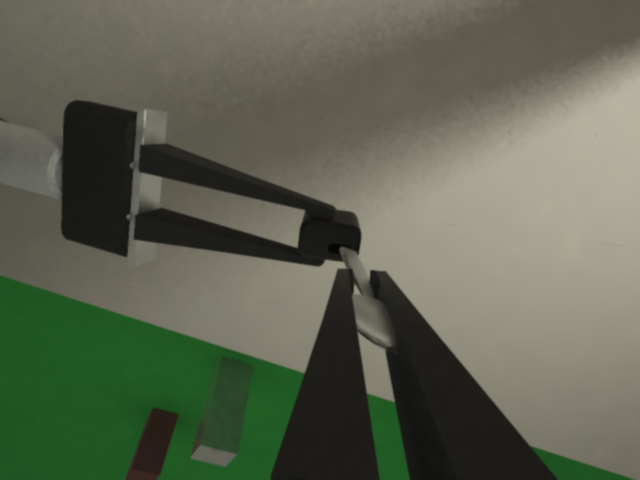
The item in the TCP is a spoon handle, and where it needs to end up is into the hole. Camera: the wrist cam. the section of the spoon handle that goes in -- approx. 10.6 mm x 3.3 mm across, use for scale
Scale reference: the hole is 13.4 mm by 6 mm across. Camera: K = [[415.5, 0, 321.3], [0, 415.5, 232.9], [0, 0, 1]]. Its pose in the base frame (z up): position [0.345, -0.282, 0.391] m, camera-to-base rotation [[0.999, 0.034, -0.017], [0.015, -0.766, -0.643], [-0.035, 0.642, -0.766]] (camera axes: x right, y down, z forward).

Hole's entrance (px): (339, 249)
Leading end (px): (347, 250)
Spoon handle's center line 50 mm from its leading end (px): (358, 275)
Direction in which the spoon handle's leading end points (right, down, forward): [-0.04, -0.19, 0.98]
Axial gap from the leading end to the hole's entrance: 0.3 mm
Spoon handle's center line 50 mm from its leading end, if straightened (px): (351, 282)
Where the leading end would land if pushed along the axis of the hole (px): (347, 250)

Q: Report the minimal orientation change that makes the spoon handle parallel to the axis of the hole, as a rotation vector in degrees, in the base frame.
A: [4, -3, 2]

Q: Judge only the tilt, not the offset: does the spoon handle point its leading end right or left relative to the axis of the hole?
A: Left

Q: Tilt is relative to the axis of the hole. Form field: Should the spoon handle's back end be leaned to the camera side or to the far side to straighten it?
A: The back end should be leaned 3.5° to the far side.

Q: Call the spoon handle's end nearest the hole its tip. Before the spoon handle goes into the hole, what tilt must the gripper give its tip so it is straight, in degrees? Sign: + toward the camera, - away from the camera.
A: +3.5°

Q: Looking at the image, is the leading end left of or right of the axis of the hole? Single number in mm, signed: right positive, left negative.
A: 4.8

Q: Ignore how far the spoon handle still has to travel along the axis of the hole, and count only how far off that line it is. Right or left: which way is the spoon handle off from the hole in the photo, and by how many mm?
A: Right, 4.8 mm

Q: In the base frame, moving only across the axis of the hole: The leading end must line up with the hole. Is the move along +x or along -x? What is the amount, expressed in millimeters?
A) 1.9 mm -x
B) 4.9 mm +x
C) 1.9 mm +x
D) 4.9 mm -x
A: D

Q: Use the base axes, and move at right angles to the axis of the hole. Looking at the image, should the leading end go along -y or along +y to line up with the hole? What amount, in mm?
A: +y, 0.3 mm

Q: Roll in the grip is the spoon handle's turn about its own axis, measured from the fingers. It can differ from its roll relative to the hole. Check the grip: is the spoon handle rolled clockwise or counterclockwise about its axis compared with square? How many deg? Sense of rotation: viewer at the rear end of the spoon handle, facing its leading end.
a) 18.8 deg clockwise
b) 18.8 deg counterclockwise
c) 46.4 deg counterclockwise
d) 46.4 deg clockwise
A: a

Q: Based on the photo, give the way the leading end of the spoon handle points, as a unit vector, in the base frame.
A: [-0.07, -0.48, -0.87]

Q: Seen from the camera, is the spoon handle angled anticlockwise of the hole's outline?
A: No
